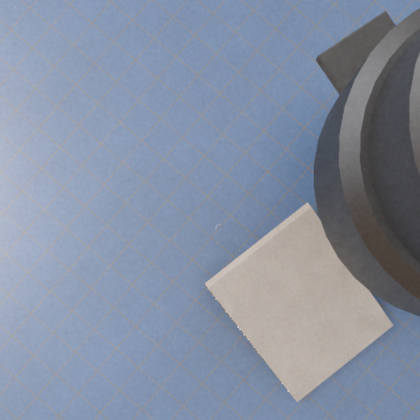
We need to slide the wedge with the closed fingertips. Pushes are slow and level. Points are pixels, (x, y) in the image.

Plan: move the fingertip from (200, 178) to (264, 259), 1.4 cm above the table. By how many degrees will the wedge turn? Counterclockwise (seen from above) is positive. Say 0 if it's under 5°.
0
